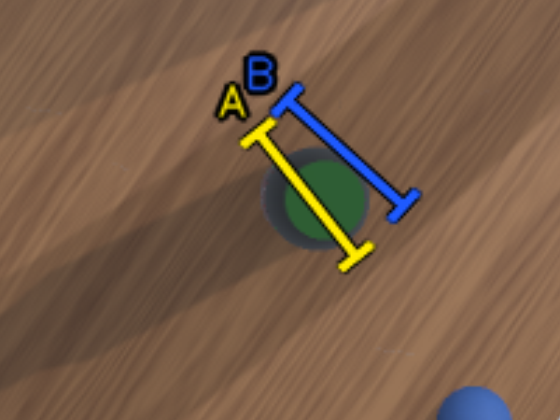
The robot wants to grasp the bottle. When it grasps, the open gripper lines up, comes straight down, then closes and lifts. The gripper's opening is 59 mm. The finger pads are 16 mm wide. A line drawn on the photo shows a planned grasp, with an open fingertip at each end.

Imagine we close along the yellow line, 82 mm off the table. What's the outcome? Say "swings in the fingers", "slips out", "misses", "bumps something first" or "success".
success
